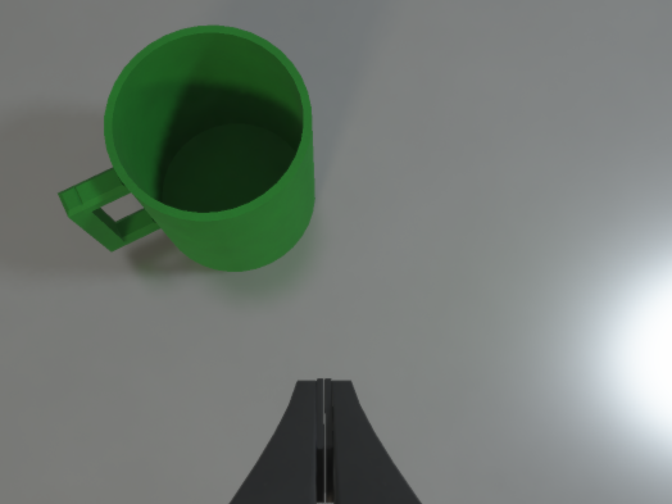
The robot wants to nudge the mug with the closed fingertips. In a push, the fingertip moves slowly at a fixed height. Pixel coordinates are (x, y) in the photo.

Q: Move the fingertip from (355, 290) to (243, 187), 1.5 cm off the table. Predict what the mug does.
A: It slides, and turns counterclockwise by about 15° (seen from above).
